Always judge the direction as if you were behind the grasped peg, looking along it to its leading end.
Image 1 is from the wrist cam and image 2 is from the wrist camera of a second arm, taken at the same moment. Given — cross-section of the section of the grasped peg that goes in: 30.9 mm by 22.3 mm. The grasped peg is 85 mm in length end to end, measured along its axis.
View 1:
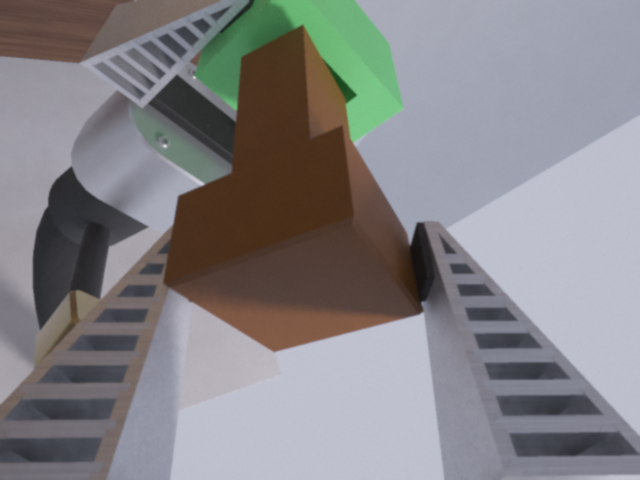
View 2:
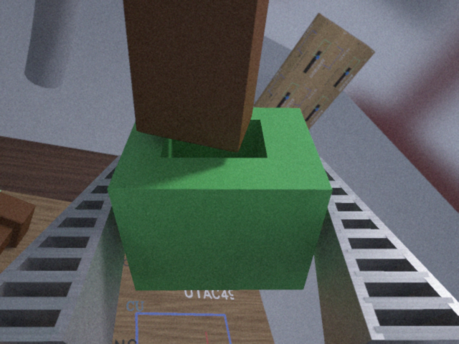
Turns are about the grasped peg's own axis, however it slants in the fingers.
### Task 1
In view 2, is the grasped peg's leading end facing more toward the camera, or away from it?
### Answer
Away
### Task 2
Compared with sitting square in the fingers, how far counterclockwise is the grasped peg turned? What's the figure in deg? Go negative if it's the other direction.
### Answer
28
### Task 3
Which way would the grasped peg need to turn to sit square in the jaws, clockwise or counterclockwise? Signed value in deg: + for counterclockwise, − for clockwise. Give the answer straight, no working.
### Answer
-28
